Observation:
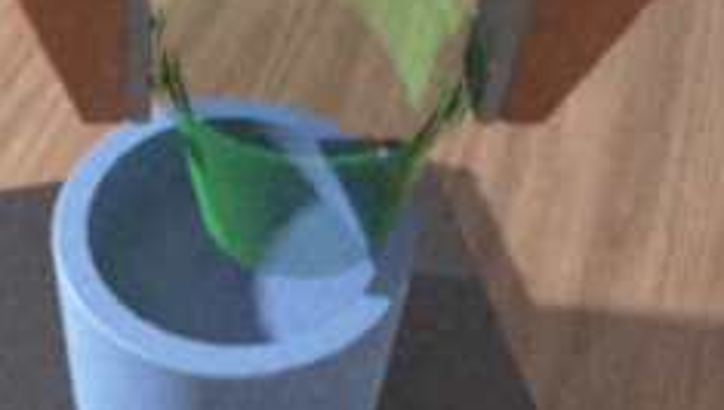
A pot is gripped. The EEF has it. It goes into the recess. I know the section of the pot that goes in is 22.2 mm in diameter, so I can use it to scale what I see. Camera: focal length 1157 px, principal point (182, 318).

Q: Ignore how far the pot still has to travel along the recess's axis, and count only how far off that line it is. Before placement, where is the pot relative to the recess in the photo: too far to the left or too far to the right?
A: It's too far to the right.

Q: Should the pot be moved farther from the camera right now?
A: No

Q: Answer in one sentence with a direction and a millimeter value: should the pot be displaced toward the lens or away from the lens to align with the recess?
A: It should be displaced 3.5 mm toward the lens.

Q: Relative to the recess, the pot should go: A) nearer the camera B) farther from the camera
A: A
